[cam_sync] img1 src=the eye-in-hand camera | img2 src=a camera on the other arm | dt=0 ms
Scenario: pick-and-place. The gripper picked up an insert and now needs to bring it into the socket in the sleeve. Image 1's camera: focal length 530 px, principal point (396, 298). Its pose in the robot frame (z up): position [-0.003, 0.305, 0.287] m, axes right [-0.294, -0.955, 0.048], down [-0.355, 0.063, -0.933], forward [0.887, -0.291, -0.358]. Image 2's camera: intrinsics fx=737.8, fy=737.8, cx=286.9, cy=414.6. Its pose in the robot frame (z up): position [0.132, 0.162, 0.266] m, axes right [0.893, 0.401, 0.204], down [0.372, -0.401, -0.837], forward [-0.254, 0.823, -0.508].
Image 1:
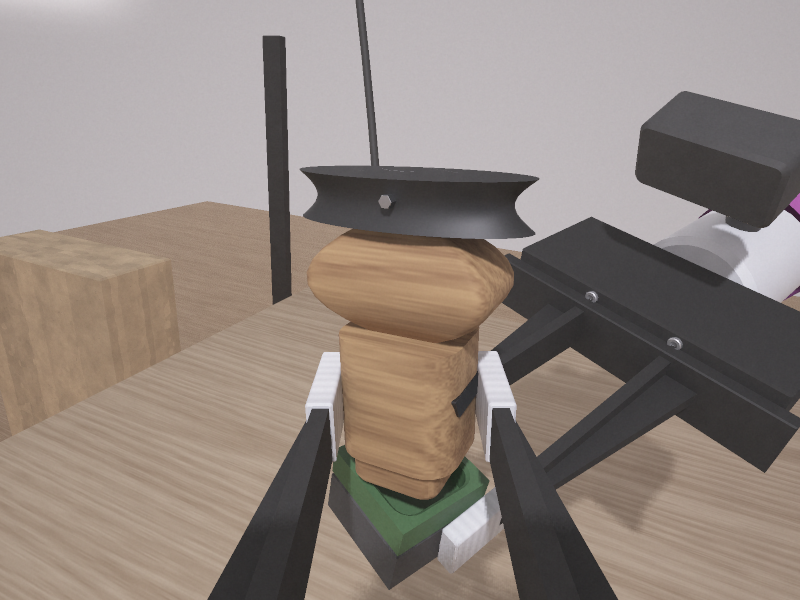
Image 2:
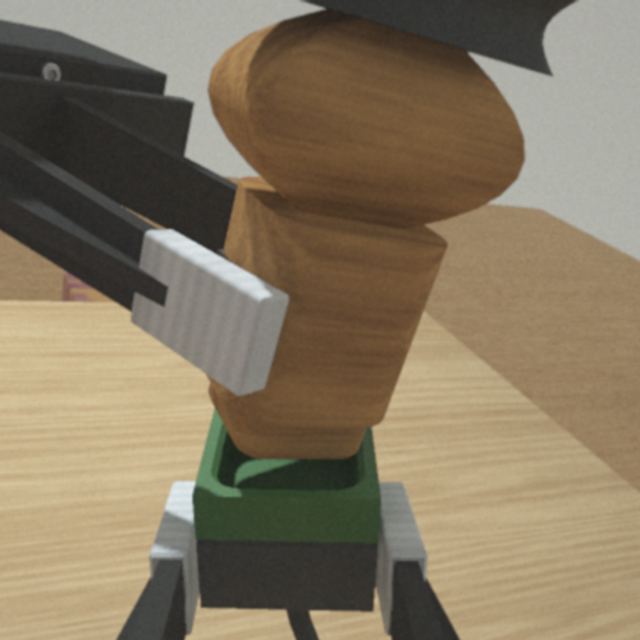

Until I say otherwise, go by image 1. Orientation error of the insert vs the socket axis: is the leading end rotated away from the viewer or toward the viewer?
toward
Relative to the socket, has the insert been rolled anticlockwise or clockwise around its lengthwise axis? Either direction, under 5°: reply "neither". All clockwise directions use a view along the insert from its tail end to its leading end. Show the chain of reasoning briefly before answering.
Across its leading end, its midline runs from (374, 452) to (449, 476)
Matched to the socket, that would run from (384, 444) to (439, 485)
So it's rolled about 24° anticlockwise
Answer: anticlockwise
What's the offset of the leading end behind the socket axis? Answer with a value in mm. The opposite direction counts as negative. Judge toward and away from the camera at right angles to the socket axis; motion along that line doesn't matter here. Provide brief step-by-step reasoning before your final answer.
Image 1: leading end at (410, 463), socket at (412, 464)
Image 2: leading end at (280, 423), socket at (289, 448)
Let g be the gap along the axis, d the offset away from image 1's camera, and s the offset to the right in image 1
s ≈ -0.4 mm
In image 1 it looks 0.1 mm out along the axis: 0.67 g + 0.74 d = 0.1
In image 2 it looks 4.2 mm out along the axis: 0.86 g - 0.41 d - 0.32 s = 4.2
Solving: g = 3.4 mm, d = -2.9 mm
Answer: -2.9
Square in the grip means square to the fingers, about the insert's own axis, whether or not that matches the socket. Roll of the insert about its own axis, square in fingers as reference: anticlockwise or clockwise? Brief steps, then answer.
Across its leading end, its midline runs from (374, 452) to (449, 476)
Square in the fingers, that would run from (368, 463) to (452, 464)
So it's rolled about 26° clockwise
Answer: clockwise
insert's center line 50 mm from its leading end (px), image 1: (409, 275)
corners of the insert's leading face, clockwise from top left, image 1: (392, 431), (464, 452), (432, 503), (352, 476)
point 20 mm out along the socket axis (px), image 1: (425, 408)
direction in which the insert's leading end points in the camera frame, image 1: [0.01, 0.94, 0.35]
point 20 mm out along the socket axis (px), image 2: (288, 339)
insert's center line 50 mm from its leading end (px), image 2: (369, 120)
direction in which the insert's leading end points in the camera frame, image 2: [-0.25, 0.85, 0.47]
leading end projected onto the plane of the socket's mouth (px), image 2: (280, 440)
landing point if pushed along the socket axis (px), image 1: (408, 472)
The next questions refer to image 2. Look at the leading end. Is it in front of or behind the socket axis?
behind
